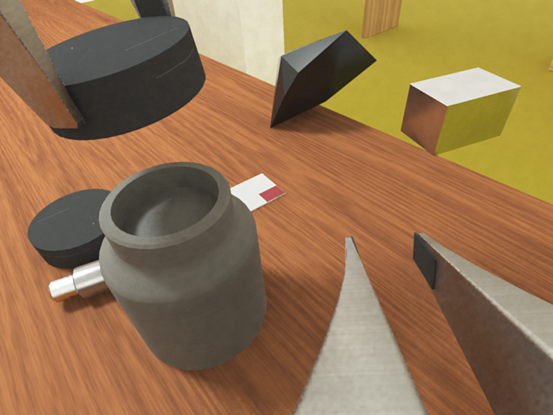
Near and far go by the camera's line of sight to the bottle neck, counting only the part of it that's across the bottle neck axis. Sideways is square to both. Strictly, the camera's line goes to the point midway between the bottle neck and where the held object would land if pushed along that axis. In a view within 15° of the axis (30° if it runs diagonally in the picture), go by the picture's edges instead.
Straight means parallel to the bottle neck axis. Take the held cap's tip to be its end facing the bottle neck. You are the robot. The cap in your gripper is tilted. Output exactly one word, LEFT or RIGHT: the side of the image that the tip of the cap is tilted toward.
RIGHT
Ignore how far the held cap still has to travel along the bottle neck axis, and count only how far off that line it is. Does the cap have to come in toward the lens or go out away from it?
in
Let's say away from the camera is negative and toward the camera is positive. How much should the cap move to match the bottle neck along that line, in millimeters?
+18.0 mm
